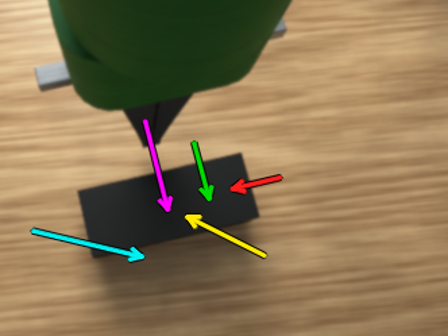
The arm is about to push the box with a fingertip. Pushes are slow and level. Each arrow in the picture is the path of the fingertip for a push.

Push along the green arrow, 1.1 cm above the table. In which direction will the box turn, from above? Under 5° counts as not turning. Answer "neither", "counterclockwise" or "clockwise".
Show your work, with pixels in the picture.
The push goes from (194, 143) to (209, 198).
In the picture, it goes mostly down.
The center of mass is at (166, 207).
The push's line passes right of the center of mass.
Pushing down, right of the center of mass, turns it clockwise.
Answer: clockwise
